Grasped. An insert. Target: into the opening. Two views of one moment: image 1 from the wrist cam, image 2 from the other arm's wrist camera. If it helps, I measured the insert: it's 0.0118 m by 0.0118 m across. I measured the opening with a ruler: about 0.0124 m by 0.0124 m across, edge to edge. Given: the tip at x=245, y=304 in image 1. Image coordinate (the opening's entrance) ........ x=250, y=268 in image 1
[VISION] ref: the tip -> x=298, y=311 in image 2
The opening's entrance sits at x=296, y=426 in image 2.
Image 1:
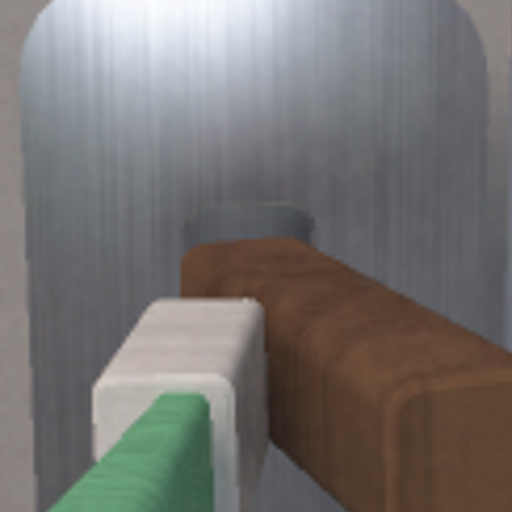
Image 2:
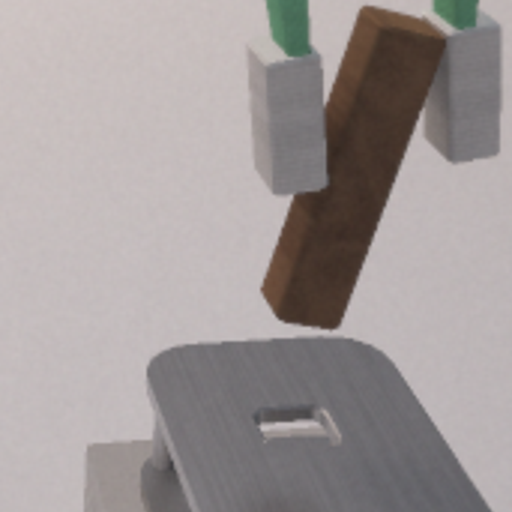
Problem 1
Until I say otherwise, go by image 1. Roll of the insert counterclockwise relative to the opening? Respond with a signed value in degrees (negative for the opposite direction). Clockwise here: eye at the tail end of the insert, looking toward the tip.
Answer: 1
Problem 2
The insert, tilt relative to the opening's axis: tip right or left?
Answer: left
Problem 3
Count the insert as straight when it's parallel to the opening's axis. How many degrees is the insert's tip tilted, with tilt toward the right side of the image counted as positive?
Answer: -14°
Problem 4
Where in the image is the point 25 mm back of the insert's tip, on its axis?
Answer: x=339, y=370
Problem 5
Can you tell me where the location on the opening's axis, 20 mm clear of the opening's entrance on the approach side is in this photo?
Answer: x=260, y=312
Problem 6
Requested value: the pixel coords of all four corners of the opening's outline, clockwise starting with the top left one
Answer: x=186, y=208, x=311, y=206, x=312, y=326, x=189, y=329
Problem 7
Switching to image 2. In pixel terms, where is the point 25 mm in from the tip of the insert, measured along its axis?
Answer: x=348, y=173
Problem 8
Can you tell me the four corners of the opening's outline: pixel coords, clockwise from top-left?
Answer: x=252, y=409, x=320, y=404, x=343, y=444, x=271, y=450
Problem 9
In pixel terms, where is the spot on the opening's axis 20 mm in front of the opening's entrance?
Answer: x=308, y=323
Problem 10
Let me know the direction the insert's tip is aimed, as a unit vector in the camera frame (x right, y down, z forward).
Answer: [-0.30, 0.89, 0.34]
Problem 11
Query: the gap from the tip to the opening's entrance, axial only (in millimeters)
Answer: 21.8 mm
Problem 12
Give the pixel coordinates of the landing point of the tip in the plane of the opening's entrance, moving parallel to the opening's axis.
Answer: x=286, y=423
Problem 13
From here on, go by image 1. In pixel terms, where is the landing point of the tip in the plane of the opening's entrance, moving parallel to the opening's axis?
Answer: x=236, y=257
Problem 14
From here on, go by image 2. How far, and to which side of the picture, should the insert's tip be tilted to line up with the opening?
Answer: 13° to the right
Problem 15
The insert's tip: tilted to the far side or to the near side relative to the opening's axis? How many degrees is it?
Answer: near side, 5°
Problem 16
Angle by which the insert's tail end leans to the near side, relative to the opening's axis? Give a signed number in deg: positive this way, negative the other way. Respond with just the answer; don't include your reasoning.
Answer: -5
